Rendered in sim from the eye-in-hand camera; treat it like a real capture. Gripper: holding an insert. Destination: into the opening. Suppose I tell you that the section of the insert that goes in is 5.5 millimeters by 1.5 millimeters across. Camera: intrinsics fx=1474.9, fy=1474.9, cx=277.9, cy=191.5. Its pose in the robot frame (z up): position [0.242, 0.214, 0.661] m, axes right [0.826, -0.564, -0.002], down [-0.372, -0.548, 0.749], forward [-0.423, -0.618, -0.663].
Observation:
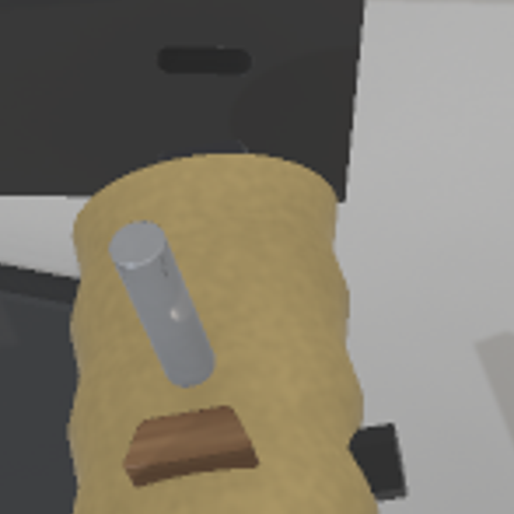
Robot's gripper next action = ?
Swing the insert's back end 4.4 degrees left, pivoting on its tip. Turn it 13.2 degrees clockwise, as seen from its back end. Then guide it straight in.

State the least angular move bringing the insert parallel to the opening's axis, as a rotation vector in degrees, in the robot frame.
[-3, -4, 0]

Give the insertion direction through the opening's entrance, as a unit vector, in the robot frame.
[0.00, 0.00, -1.00]

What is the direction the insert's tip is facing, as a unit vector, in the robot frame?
[-0.06, 0.05, -1.00]

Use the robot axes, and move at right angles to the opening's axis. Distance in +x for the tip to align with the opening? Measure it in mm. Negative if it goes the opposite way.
0
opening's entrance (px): (204, 61)
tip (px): (201, 153)
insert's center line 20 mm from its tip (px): (217, 437)
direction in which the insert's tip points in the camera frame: [-0.08, -0.75, 0.66]
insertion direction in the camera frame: [0.00, -0.75, 0.66]
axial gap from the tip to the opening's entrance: 8 mm
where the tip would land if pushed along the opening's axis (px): (205, 66)
